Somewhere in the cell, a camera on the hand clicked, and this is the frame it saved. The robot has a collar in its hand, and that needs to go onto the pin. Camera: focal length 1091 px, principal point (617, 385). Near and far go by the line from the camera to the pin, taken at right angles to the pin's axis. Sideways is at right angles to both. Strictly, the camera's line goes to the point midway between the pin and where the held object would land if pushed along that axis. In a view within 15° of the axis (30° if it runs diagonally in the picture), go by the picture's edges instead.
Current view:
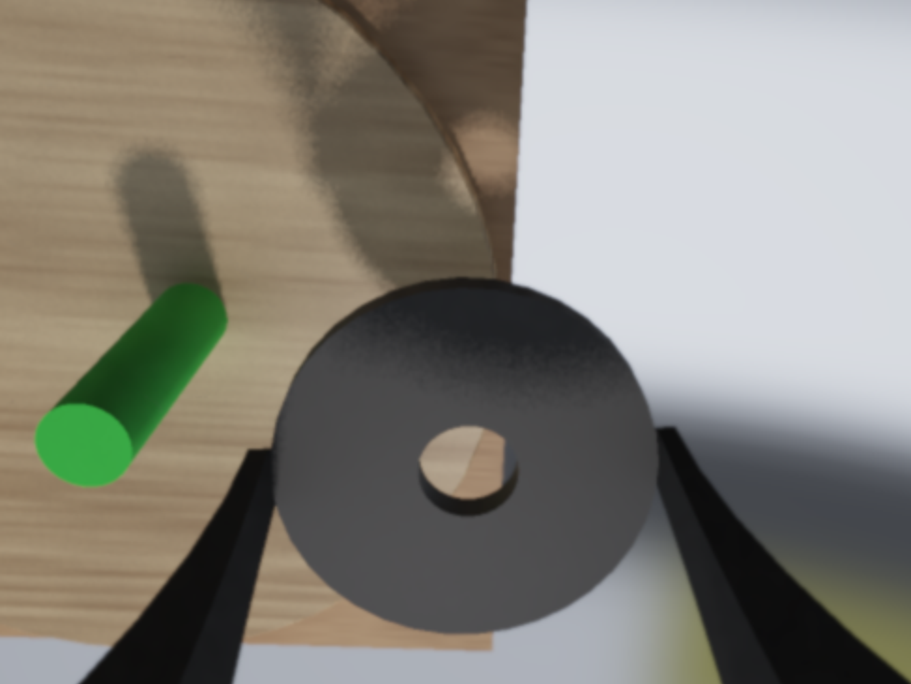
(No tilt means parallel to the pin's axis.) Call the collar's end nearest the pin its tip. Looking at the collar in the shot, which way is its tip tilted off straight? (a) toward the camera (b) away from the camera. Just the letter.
b
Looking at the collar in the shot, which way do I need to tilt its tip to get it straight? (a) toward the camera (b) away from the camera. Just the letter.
a
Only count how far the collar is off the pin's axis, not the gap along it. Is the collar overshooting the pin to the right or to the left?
right
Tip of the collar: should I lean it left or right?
Right.
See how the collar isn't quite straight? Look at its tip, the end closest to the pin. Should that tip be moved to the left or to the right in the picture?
Right
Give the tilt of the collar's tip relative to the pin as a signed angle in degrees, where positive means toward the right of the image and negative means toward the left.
-2°
